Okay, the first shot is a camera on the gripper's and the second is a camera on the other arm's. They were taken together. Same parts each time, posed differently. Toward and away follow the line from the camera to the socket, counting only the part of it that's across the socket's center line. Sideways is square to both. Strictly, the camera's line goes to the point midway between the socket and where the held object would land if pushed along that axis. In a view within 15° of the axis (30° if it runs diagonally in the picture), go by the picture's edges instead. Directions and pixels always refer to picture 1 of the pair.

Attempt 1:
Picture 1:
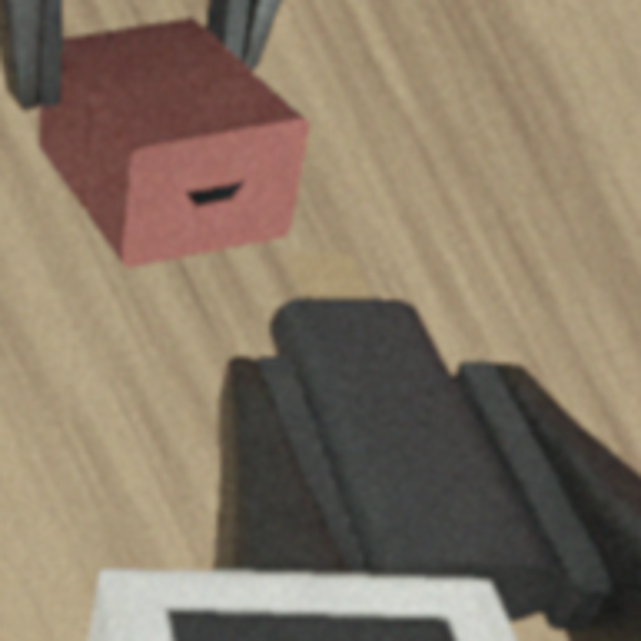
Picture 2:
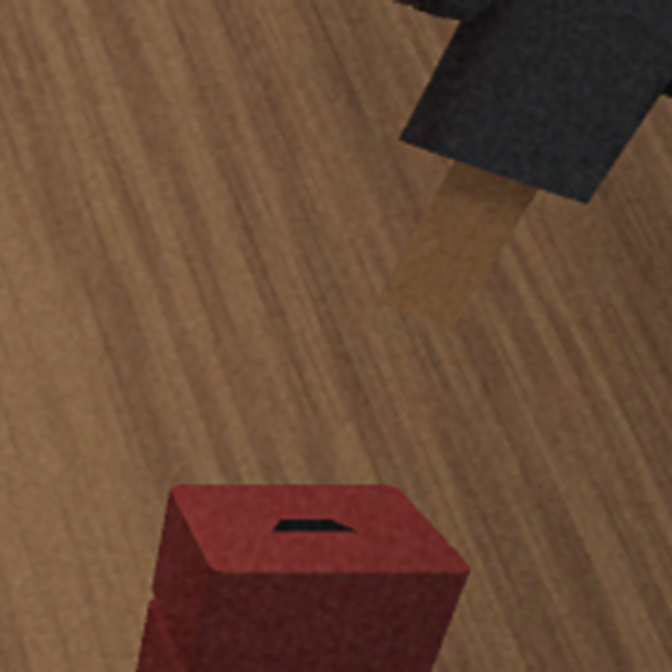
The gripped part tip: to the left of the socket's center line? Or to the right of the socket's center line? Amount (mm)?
right, 2.6 mm
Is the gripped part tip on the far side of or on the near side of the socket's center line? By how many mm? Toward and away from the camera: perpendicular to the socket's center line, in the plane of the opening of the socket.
near side, 3.6 mm
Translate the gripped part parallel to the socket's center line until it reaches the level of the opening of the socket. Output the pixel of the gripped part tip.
[217, 154]
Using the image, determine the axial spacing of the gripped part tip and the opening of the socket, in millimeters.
16.9 mm

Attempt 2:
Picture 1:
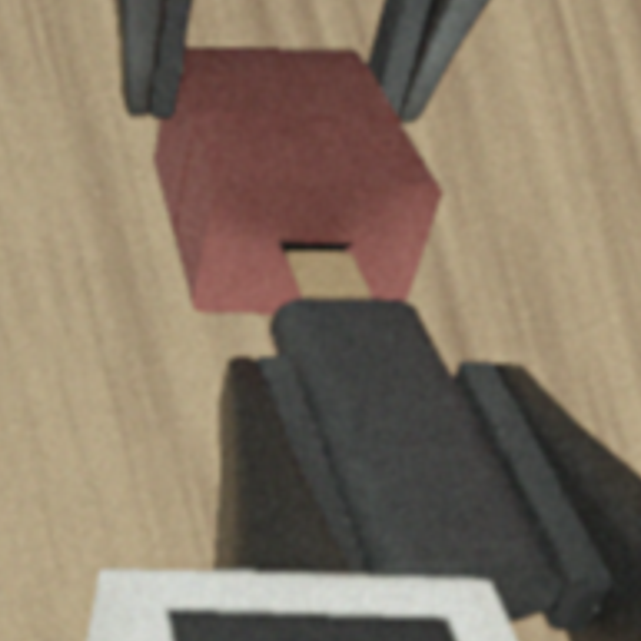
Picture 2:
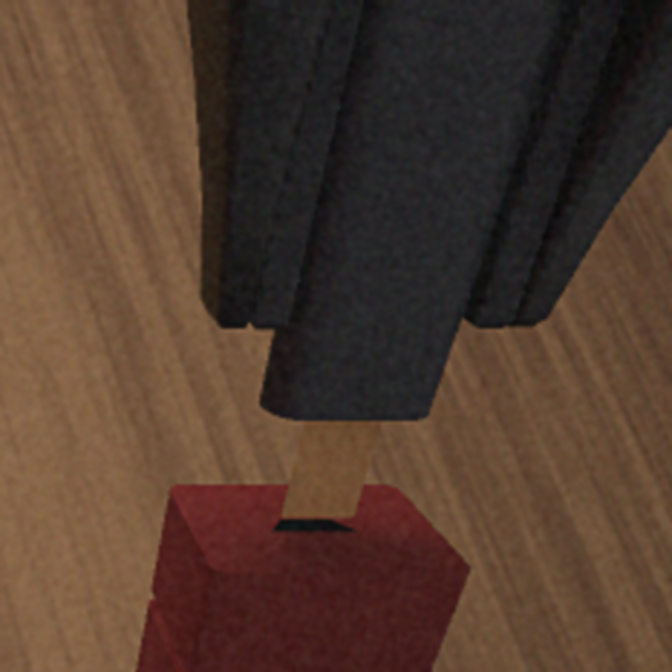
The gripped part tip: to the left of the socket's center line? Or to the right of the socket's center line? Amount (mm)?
0.0 mm
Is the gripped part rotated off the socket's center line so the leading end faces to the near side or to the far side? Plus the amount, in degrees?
0°
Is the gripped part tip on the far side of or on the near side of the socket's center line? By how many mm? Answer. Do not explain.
0.0 mm
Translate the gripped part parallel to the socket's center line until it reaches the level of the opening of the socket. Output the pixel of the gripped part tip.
[313, 251]
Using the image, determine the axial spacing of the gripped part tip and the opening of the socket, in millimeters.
1.0 mm

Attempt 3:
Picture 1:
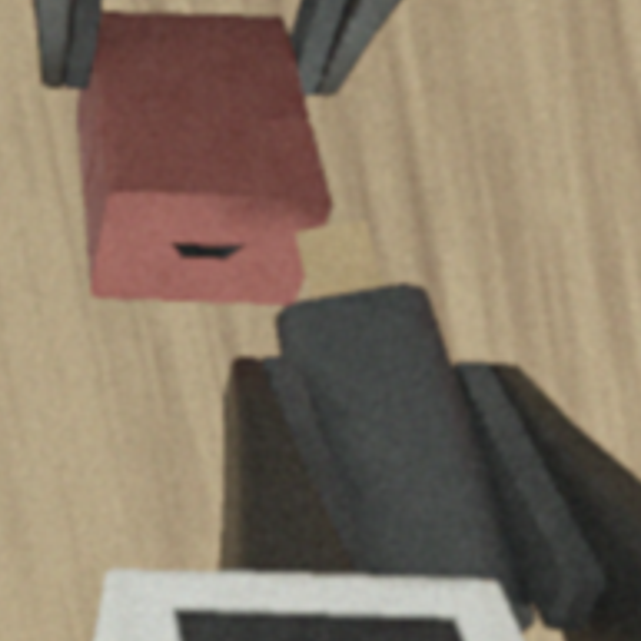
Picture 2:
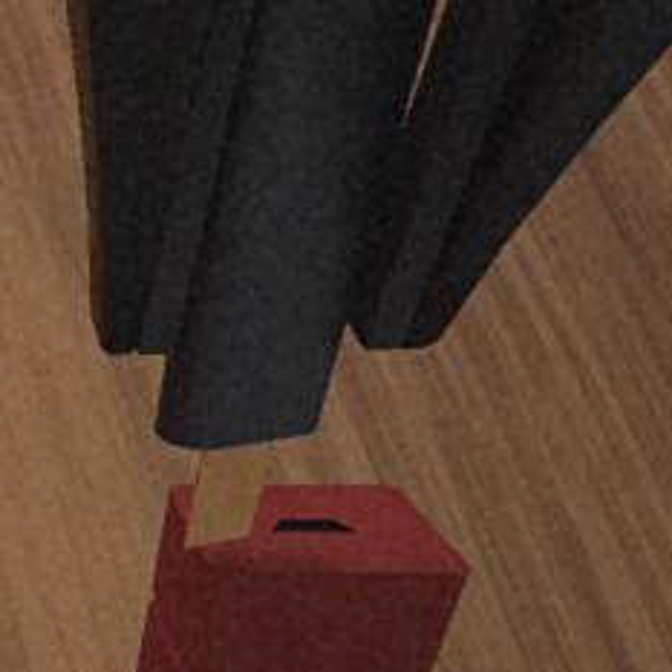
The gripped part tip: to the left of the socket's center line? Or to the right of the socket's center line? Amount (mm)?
right, 9.6 mm
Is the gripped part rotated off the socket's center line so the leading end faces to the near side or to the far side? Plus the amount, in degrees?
0°
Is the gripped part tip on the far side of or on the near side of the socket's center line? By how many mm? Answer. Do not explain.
near side, 1.2 mm
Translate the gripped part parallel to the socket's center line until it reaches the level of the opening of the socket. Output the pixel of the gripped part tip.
[327, 217]
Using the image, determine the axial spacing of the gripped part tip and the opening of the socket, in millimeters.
1.5 mm

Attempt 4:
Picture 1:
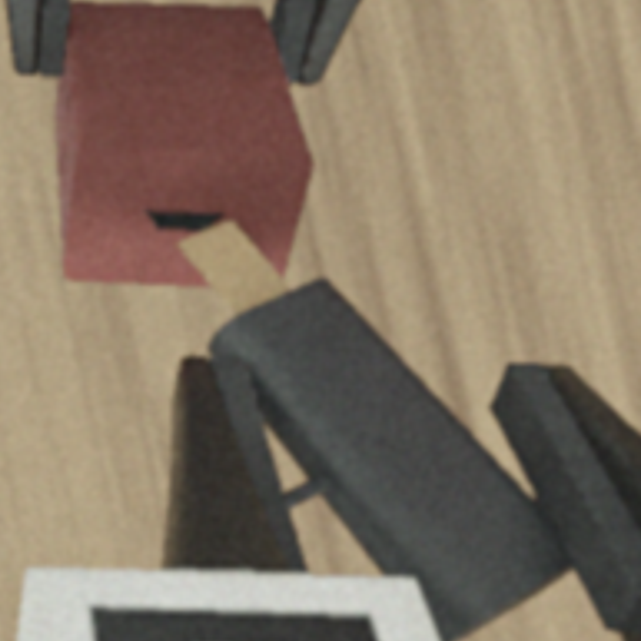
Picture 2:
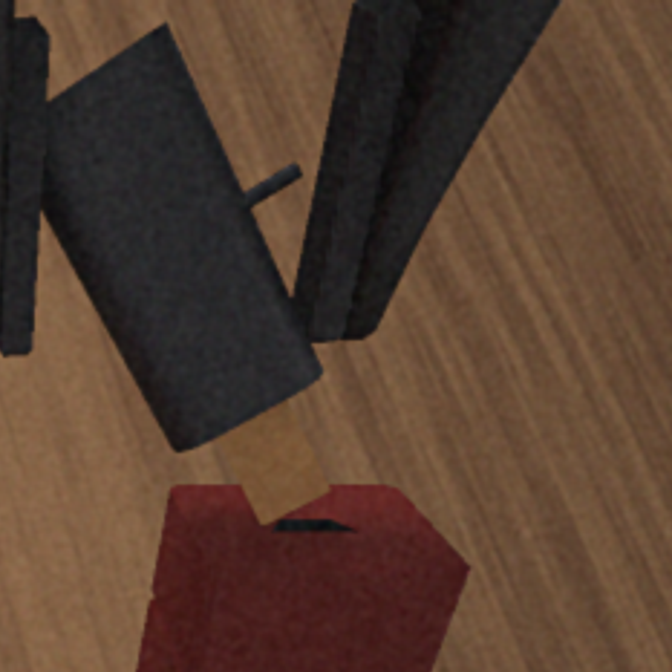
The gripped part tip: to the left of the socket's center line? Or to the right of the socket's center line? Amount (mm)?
right, 1.2 mm
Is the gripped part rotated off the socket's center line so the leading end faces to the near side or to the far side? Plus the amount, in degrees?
near side, 24°
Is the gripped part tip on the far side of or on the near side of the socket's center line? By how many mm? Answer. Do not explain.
far side, 0.8 mm
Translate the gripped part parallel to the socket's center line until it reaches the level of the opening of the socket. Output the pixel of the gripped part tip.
[199, 226]
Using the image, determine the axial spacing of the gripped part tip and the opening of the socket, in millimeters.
1.3 mm
